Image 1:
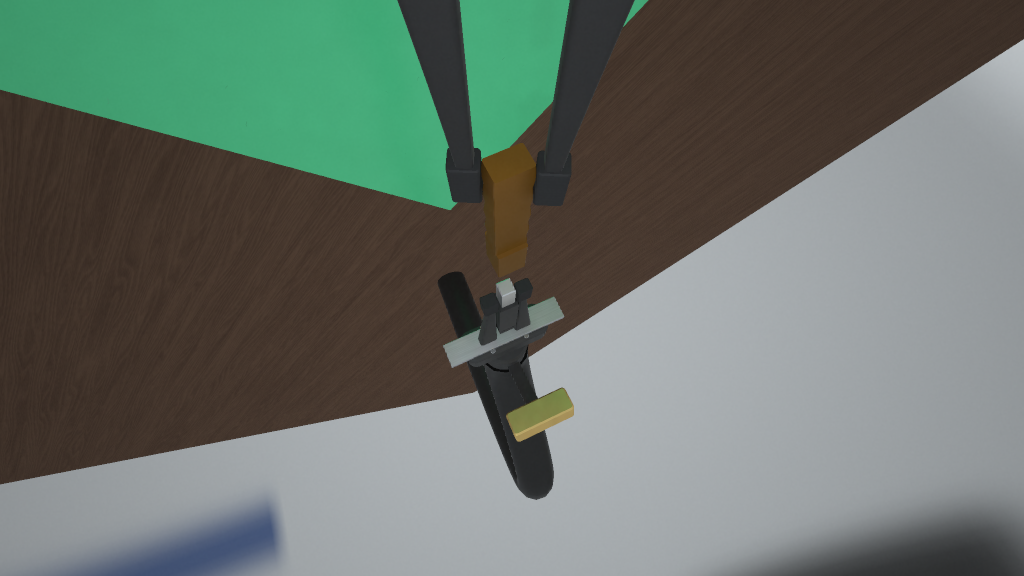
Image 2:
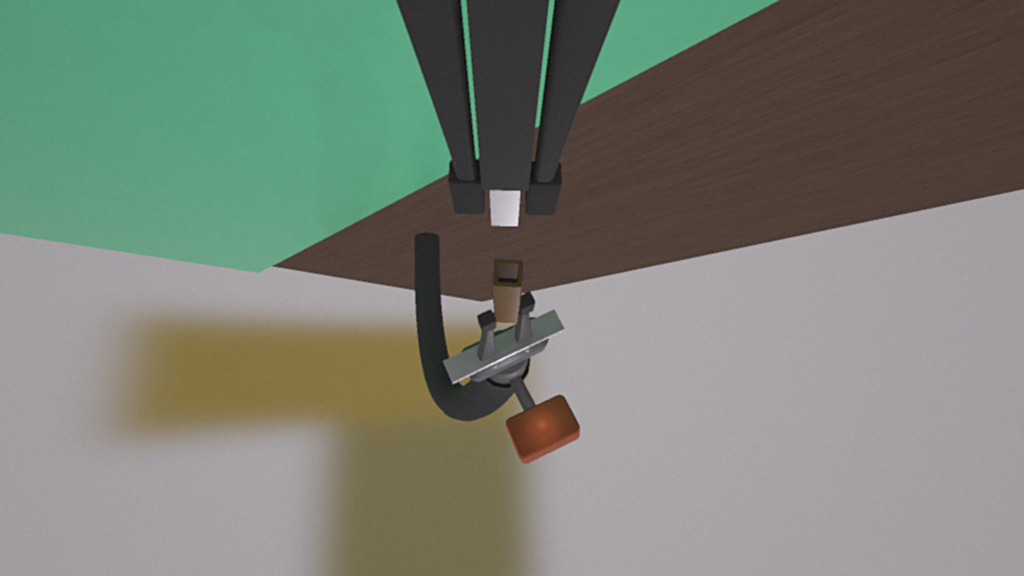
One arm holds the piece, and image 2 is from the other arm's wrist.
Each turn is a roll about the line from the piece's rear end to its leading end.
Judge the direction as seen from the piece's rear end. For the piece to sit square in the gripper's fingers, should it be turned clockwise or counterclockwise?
Clockwise
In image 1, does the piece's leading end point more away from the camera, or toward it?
Away
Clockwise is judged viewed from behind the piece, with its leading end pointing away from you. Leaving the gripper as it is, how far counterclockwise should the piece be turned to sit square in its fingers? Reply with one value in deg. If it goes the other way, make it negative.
-28
